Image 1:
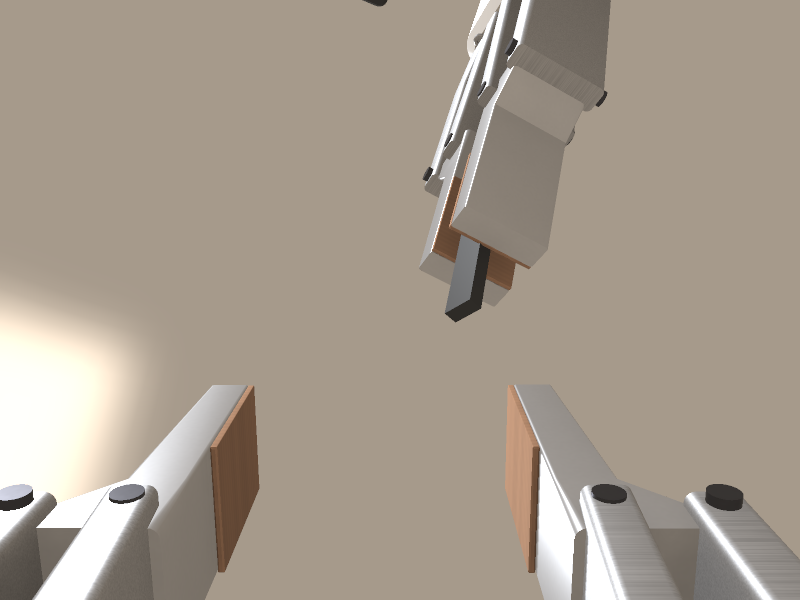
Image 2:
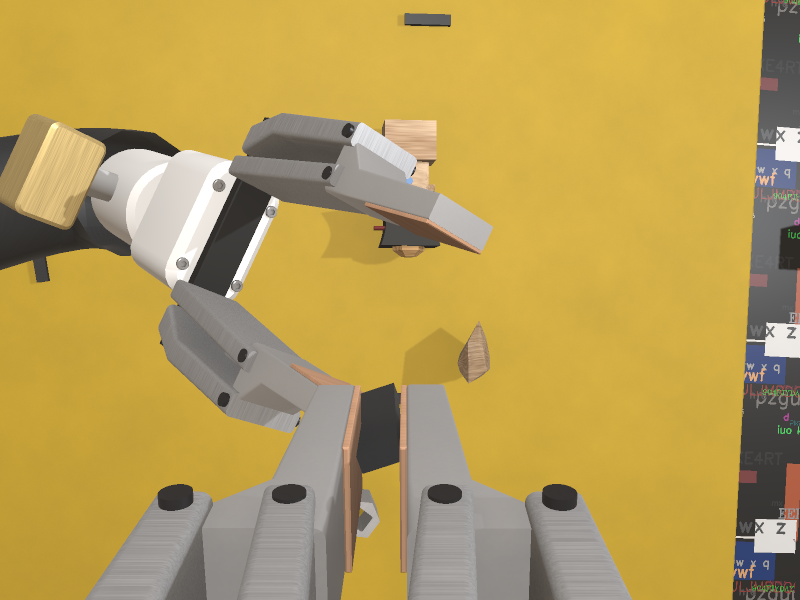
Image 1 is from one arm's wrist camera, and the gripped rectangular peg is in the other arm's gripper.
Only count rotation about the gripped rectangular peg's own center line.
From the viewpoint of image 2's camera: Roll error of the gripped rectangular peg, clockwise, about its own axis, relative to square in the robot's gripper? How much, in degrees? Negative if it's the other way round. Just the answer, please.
-18
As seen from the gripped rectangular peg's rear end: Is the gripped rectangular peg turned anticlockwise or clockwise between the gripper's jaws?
Anticlockwise
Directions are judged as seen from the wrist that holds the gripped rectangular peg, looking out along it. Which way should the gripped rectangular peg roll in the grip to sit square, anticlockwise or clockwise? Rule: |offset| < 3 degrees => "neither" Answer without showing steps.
Clockwise
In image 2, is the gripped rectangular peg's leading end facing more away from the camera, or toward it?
Away
